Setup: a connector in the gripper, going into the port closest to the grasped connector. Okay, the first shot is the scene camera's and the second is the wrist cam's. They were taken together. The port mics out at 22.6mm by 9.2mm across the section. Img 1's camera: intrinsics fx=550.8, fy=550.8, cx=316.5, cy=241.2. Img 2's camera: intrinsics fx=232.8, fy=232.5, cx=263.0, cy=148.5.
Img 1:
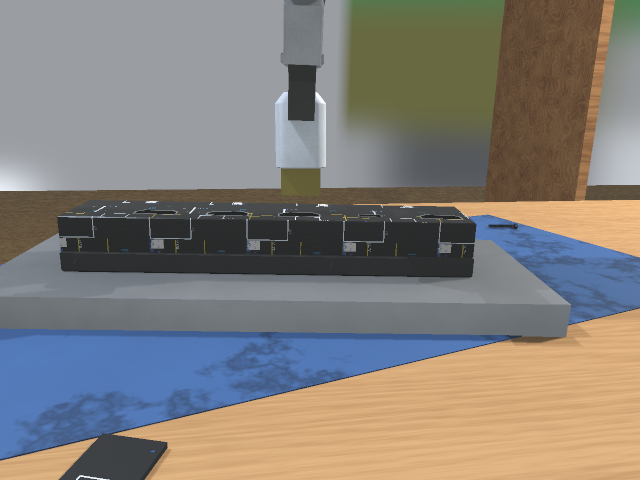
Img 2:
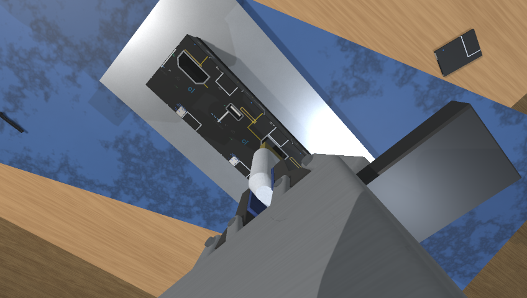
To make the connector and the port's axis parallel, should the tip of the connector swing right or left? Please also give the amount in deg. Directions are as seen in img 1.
1 degree left
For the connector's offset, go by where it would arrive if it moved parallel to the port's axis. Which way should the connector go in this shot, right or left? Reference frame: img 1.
It should go left.
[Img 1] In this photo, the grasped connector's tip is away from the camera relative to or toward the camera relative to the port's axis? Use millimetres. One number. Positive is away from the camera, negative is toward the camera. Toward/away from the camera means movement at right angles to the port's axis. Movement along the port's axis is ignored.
0.9
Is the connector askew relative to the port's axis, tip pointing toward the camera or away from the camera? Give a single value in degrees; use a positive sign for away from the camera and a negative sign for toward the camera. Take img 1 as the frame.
-1
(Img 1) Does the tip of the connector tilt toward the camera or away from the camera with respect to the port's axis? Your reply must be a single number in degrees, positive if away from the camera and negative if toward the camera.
-1
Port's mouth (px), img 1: (299,214)
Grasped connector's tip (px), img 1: (301,194)
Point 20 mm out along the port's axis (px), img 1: (299,180)
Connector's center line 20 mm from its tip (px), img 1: (300,159)
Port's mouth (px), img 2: (273,150)
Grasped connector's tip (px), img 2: (271,155)
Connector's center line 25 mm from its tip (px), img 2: (271,171)
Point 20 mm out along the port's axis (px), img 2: (273,160)
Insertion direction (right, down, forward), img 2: [0.03, -0.33, 0.94]
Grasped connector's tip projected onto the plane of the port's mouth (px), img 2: (271,150)
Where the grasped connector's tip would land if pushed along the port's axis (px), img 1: (300,214)
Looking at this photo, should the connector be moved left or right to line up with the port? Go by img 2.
It should be moved right.
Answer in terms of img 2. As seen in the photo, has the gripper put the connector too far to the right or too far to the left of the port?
It has put it too far to the left.
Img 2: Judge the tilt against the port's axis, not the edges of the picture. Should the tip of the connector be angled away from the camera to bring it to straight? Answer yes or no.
yes
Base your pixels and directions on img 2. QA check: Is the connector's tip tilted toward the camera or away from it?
The tip is tilted 2° toward the camera.
